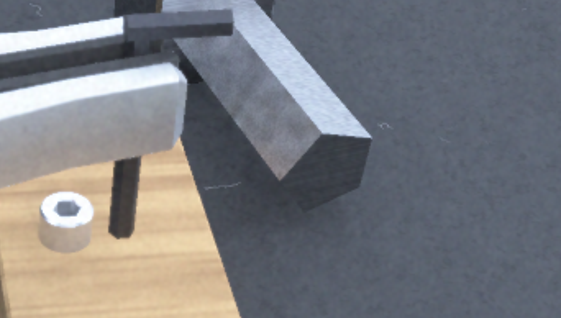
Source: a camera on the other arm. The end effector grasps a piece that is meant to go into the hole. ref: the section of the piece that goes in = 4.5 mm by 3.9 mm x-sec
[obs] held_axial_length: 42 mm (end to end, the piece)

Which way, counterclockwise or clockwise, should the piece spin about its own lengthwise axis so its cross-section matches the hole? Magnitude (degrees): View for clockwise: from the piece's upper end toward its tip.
1 deg clockwise

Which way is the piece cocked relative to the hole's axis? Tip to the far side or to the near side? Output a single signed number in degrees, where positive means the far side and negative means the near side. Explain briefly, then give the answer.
Tip at [120, 232]
30 mm back along its center line: [135, 80]
If it were straight, that would be at [136, 84]
The difference has a component of 4.4 px to the far side
At about 3.76 px/mm, that's 4.4 / 3.76 = 1.2 mm
Its upper end leans asin(1.2 / 30) = 2° that way, so its tip points to the near side
Answer: -2

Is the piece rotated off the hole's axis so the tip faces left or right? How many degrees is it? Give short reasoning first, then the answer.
Tip at [120, 232]
30 mm back along its center line: [135, 80]
If it were straight, that would be at [136, 84]
The difference has a component of 1.3 px left
At about 6.54 px/mm, that's 1.3 / 6.54 = 0.2 mm
Its upper end leans asin(0.2 / 30) = 0° that way
Answer: 0 deg

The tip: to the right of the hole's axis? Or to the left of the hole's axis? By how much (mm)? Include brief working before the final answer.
Tip at [120, 232], hole at [66, 207]
Gap along the axis ≈ 1.3 mm
Pushed straight in, it lands at [120, 238]
Its miss has a component of 56.1 px right
Scale that way ≈ 5.84 px/mm
Offset = 56.1 / 5.84 = 9.6 mm
Answer: 9.6 mm right

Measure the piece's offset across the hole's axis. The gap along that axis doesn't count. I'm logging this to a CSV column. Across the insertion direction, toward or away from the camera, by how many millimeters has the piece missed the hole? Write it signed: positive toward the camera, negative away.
6.9

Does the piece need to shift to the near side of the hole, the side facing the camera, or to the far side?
far
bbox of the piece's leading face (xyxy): [108, 224, 133, 240]
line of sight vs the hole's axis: 50 deg
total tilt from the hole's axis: 2 deg
